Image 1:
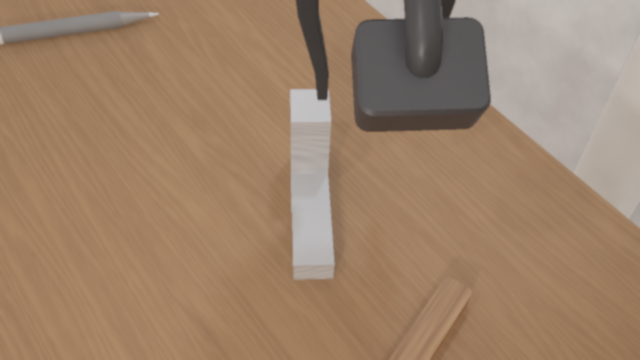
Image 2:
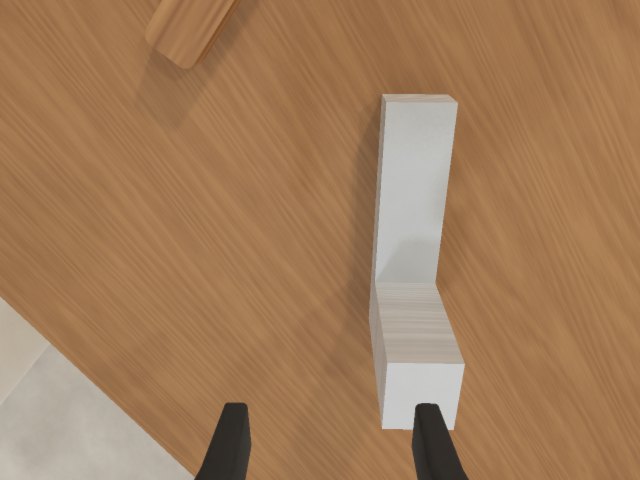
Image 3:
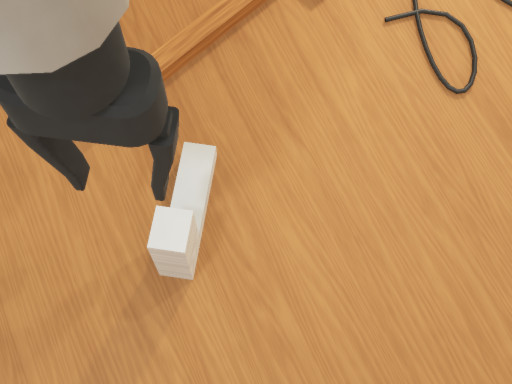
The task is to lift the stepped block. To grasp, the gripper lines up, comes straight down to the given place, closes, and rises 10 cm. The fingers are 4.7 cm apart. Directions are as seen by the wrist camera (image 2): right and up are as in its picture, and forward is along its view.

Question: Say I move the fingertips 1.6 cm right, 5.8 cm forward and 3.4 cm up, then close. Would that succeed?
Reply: No.

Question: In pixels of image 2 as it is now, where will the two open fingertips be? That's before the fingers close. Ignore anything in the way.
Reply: (309, 288) and (426, 288)
